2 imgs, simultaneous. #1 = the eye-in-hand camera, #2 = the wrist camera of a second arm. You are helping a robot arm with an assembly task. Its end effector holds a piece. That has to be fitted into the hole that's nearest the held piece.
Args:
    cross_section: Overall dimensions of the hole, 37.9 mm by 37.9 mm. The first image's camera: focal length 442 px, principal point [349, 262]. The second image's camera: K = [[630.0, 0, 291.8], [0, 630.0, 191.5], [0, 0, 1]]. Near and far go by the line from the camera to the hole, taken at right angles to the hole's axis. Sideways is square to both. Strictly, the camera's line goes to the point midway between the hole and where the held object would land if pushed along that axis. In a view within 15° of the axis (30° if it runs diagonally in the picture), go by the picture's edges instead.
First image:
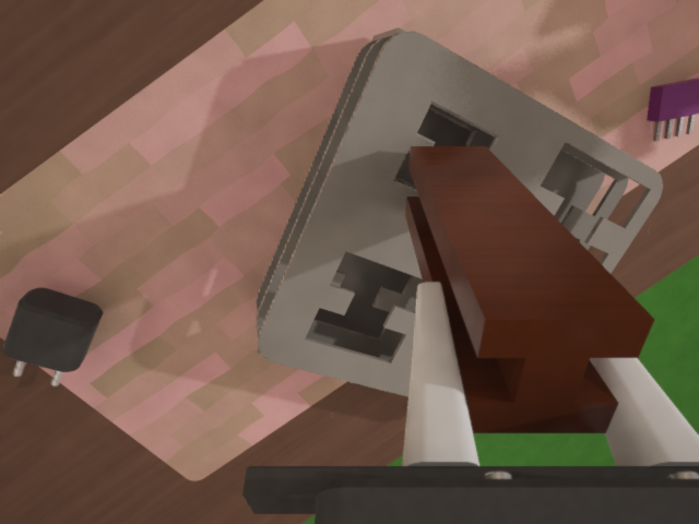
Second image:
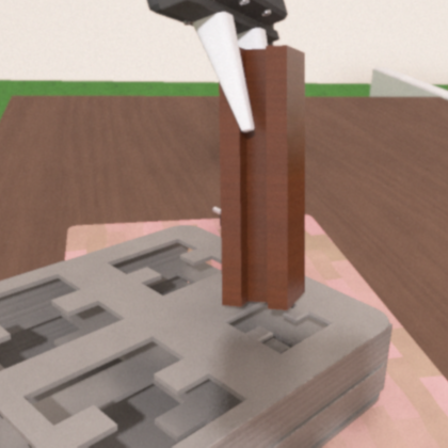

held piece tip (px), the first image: [444, 182]
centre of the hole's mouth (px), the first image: [446, 159]
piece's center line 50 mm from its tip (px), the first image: [469, 229]
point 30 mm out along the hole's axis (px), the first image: [475, 171]
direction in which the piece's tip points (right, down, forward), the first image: [0.00, -0.50, 0.87]
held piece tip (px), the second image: [264, 298]
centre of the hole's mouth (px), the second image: [278, 321]
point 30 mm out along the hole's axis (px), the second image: [281, 269]
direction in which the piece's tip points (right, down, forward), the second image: [0.00, 0.99, 0.11]
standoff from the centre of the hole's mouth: 9.2 mm
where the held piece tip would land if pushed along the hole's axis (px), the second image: [264, 314]
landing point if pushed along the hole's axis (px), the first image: [436, 178]
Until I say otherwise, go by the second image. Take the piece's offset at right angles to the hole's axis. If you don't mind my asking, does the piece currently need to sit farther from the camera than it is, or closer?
closer
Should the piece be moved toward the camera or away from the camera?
toward the camera
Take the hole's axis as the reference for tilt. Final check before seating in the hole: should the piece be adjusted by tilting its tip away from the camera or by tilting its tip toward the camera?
It should be adjusted by tilting its tip 13° away from the camera.
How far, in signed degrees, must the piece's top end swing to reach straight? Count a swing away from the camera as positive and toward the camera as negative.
-13°
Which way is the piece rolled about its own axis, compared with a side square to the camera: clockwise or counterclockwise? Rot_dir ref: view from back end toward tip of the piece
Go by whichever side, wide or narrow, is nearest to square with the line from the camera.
clockwise
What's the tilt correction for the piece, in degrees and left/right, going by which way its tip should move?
4° left
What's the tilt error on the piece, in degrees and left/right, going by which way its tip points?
4° right
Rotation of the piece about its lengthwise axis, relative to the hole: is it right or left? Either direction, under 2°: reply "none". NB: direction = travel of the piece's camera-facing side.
right
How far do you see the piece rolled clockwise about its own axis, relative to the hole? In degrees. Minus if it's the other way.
-26
